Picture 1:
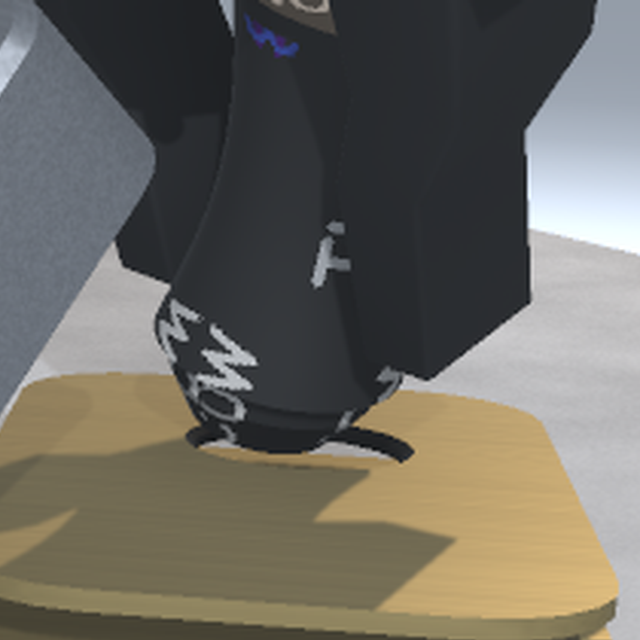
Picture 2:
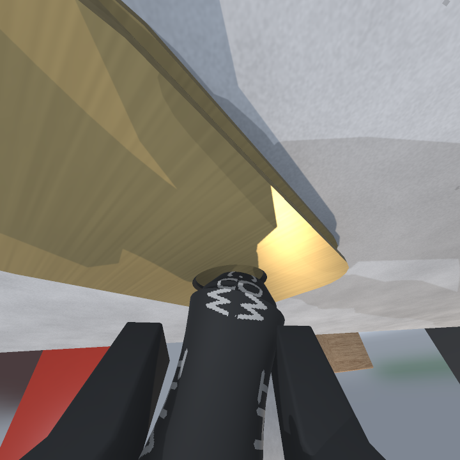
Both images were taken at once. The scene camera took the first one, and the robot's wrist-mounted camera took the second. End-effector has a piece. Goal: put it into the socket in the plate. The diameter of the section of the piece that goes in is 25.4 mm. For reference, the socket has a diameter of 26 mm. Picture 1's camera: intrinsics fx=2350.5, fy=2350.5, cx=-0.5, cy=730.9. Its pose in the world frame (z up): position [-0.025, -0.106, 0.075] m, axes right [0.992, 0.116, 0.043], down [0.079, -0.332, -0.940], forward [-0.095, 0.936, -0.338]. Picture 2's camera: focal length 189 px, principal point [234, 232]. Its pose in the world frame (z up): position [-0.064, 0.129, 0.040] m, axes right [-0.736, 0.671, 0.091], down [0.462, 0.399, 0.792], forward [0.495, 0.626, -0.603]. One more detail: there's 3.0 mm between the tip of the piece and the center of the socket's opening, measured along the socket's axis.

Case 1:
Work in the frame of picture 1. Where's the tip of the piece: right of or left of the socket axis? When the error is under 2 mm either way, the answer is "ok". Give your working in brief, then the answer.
Tip at [260, 415], socket at [298, 443]
Gap along the axis ≈ 3.0 mm
Pushed straight in, it lands at [259, 439]
Its miss has a component of 40.1 px left
Scale that way ≈ 8.18 px/mm
Offset = 40.1 / 8.18 = 4.9 mm
So: left

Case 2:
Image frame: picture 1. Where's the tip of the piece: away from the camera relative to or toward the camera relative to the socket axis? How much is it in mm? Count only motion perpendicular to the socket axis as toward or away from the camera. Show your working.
Picture 1: tip at [260, 415], socket at [298, 443]
Picture 2: tip at [241, 286], socket at [230, 282]
Let g be the gap along the axis, d the offset away from picture 1's camera, and s the offset to the right in picture 1
s ≈ -4.9 mm
In picture 1 it looks 3.0 mm out along the axis: 0.98 g + 0.21 d = 3.0
In picture 2 it looks 3.9 mm across the axis (right is positive): 0.65 d - 0.76 s = 3.9
Solving: g = 3.0 mm, d = 0.3 mm
So: away, 0.3 mm

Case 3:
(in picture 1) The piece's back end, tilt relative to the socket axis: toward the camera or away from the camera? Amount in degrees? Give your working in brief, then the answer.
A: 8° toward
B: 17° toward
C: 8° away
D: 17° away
If it were straight, the piece would be seen about 78° from end-on
It's seen about 61° from end-on
Its back end leans 78 - 61 = 17° toward the camera, so its tip points away from the camera
So: B

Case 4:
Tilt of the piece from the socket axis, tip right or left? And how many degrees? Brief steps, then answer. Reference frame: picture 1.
Tip at [260, 415]
30 mm back along its center line: [319, 190]
If it were straight, that would be at [281, 165]
The difference has a component of 39.8 px right
At about 8.63 px/mm, that's 39.8 / 8.63 = 4.6 mm
Its back end leans asin(4.6 / 30) = 9° that way, so its tip points left
So: left, 9°

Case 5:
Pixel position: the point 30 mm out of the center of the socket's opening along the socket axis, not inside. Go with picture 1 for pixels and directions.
[320, 194]

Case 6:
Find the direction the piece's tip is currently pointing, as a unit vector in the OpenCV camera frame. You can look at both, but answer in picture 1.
[-0.16, 0.78, 0.61]

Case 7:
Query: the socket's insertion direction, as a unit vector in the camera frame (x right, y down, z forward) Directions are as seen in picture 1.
[-0.04, 0.94, 0.34]

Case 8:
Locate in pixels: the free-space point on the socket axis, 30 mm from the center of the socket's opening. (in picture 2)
[238, 383]

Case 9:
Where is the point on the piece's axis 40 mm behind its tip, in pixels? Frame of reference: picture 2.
[205, 453]

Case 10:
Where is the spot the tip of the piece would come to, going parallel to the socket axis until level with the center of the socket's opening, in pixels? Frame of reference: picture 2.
[240, 278]

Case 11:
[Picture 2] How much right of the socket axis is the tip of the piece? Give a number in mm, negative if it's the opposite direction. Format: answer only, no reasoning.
+4.0
